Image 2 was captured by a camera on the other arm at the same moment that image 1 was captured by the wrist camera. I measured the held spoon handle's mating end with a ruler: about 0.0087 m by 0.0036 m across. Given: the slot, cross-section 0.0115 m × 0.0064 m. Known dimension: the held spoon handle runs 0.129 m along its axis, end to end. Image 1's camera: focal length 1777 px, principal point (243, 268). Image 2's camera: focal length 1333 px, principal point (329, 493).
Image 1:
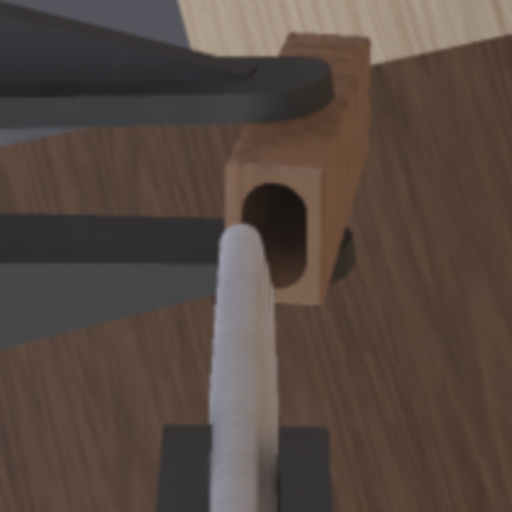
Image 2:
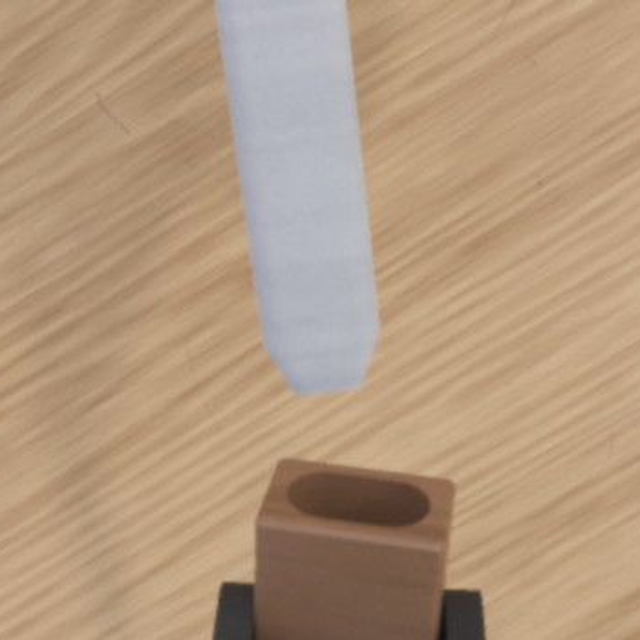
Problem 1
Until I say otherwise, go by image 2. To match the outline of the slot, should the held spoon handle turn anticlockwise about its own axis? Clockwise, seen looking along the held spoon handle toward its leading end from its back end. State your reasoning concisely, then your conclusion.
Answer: Across its leading end, its midline runs from (293, 392) to (361, 383)
Matched to the slot, that would run from (294, 389) to (361, 386)
So it's rolled about 14° anticlockwise
Answer: No
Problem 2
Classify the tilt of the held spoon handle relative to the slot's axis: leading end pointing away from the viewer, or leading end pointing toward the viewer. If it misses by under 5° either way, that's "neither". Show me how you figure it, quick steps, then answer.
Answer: If it were straight, the held spoon handle would be seen about 60° from end-on
It's seen about 71° from end-on
Its back end leans 71 - 60 = 11° away from the viewer, so its leading end points toward the viewer
Answer: Toward
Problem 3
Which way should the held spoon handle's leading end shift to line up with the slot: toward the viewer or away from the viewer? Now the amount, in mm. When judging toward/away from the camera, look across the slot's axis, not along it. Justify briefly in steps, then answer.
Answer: Image 2: leading end at (327, 388), slot at (358, 498)
Image 1: leading end at (247, 257), slot at (274, 236)
Let g be the gap along the axis, d the offset away from image 2's camera, and s the offset to the right in image 2
s ≈ -2.8 mm
In image 2 it looks 8.1 mm out along the axis: 0.82 g + 0.57 d + 0.01 s = 8.1
In image 1 it looks -1.6 mm across the axis (right is positive): 0.9 d + 0.44 s = -1.6
Solving: g = 10.2 mm, d = -0.4 mm
Answer: 0.4 mm away
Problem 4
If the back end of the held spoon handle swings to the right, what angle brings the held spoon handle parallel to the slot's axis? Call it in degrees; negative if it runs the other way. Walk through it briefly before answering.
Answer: Leading end at (327, 388)
20 mm back along its center line: (293, 113)
If it were straight, that would be at (339, 125)
The difference has a component of 48.0 px to the left
At about 14.85 px/mm, that's 48.0 / 14.85 = 3.2 mm
Its back end leans asin(3.2 / 20) = 9° that way, so its leading end points to the right
Answer: 9
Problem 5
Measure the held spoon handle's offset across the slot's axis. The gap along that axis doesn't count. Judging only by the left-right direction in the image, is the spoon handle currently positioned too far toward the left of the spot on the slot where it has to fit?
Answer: Yes
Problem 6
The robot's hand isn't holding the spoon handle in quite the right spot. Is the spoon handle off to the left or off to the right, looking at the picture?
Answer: It's off to the left.
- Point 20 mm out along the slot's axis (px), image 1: (237, 336)
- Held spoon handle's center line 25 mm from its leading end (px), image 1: (246, 346)
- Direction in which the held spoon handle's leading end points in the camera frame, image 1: [0.01, -0.28, 0.96]
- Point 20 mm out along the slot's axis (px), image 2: (373, 267)
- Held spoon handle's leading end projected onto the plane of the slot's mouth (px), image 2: (322, 500)
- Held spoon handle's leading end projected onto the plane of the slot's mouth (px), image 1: (266, 210)
